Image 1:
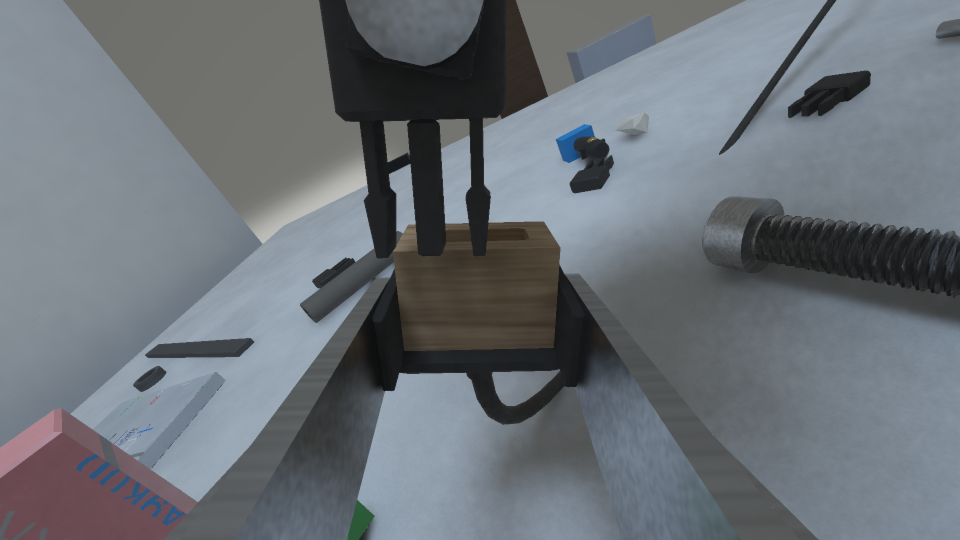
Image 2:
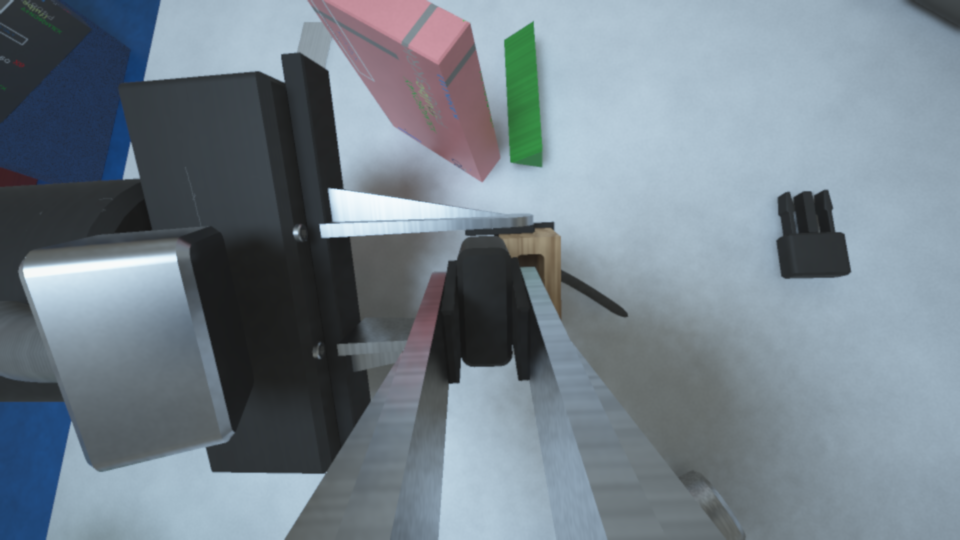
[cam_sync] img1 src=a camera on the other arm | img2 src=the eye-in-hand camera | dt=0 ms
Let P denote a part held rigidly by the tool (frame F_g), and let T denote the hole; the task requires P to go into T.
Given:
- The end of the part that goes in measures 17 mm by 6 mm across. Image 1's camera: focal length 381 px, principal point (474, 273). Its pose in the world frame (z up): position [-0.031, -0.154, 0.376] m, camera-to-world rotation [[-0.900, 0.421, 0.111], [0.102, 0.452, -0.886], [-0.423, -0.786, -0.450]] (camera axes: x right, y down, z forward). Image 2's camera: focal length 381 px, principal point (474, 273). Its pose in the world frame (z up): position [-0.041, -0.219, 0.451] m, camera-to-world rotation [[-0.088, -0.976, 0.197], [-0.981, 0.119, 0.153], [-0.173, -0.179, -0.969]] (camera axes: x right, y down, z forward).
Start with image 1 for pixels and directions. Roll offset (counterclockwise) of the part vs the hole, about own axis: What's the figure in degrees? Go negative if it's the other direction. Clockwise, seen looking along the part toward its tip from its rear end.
-1

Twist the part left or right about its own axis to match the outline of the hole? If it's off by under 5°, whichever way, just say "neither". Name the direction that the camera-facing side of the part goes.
neither

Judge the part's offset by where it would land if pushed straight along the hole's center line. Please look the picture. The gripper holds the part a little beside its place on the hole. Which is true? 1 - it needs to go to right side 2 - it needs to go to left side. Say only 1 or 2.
1

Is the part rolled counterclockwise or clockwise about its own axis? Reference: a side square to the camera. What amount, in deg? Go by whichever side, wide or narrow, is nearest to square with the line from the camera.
8° clockwise

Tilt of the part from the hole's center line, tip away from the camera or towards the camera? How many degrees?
2° towards

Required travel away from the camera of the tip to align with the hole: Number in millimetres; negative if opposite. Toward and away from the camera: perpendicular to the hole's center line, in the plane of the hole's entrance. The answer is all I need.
11.8

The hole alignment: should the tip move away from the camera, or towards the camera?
away
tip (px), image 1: (433, 250)
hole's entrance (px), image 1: (476, 234)
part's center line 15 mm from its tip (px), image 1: (425, 142)
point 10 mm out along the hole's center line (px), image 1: (474, 177)
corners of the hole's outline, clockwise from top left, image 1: (427, 230), (524, 227), (530, 239), (422, 242)
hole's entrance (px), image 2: (531, 288)
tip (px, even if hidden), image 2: (483, 267)
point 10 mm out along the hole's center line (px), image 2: (534, 299)
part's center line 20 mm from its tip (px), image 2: (484, 288)
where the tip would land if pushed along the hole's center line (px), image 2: (483, 266)
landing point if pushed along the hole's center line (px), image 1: (433, 260)

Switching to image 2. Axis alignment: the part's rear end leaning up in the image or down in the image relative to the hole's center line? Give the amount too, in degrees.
0°

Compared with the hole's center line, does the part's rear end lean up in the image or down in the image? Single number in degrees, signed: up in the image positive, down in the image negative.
0

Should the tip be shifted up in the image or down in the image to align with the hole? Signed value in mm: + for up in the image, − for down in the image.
-5.7
